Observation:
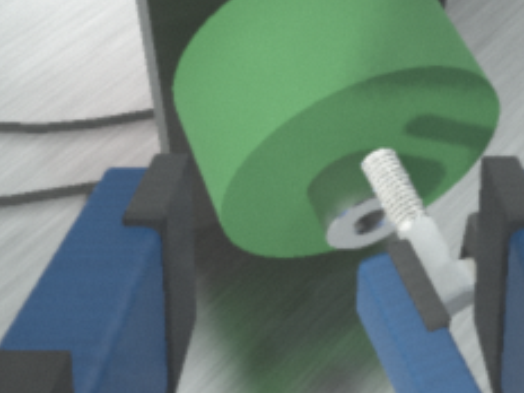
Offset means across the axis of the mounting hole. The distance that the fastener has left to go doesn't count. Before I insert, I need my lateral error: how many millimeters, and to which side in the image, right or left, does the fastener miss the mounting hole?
8 mm, right

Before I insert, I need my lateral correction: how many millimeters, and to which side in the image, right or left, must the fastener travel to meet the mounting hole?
8 mm, left

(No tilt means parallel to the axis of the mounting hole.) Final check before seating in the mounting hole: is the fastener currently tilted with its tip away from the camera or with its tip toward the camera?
It is tilted with its tip 3.9° toward the camera.

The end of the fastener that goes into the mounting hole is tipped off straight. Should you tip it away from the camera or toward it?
away

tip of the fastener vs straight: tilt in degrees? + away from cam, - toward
-3.9°

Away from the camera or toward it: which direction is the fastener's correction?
Away from the camera.

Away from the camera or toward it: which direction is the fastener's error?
Toward the camera.

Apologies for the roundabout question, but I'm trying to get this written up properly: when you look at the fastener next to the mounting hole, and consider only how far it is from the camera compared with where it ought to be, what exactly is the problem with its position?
It's too close to the camera
